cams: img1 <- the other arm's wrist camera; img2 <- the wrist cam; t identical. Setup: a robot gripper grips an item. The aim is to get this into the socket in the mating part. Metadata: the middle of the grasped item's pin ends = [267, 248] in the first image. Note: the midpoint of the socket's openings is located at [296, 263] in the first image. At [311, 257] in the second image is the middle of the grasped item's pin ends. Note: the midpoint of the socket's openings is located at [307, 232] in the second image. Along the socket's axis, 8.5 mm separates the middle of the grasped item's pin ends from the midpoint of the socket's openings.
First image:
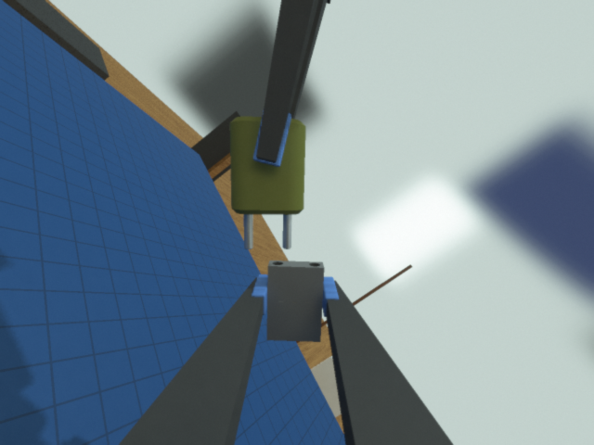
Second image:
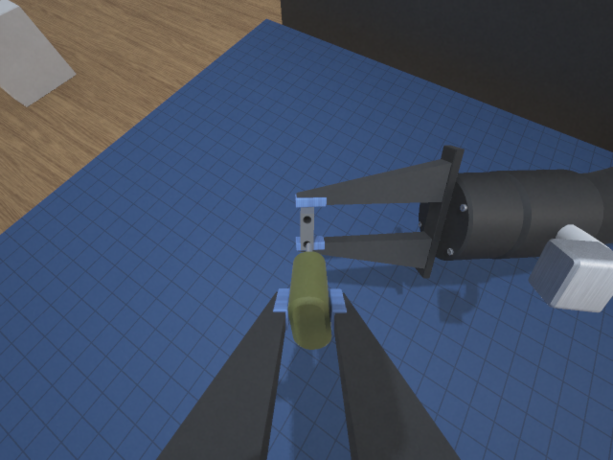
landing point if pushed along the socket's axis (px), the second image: [311, 250]
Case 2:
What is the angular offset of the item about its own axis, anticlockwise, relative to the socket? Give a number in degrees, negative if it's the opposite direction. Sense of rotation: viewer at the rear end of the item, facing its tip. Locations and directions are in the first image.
7
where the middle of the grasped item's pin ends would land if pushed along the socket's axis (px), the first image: [267, 264]
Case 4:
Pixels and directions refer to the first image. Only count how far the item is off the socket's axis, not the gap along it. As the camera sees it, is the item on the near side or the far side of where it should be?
the near side
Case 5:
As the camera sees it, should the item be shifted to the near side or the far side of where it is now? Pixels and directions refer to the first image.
the far side
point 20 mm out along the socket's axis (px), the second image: [306, 247]
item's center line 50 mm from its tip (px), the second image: [310, 312]
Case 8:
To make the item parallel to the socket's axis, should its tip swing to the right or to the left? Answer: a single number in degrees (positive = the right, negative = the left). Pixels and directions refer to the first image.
-1
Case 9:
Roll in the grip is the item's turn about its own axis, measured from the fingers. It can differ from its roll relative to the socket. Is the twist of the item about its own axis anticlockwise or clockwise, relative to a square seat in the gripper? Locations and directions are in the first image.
anticlockwise
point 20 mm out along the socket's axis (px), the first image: [297, 225]
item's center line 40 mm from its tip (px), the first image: [268, 166]
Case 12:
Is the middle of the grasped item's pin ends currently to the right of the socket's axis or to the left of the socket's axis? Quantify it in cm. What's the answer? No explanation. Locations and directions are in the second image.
right, 0.30 cm
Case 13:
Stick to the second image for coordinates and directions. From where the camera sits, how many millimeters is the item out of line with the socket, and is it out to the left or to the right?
3.0 mm, to the right
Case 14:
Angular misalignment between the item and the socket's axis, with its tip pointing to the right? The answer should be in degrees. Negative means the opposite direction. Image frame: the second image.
0
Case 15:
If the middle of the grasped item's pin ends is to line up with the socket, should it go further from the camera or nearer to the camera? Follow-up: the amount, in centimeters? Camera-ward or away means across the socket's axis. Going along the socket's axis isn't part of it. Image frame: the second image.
nearer, 1.43 cm
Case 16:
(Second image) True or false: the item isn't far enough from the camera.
False
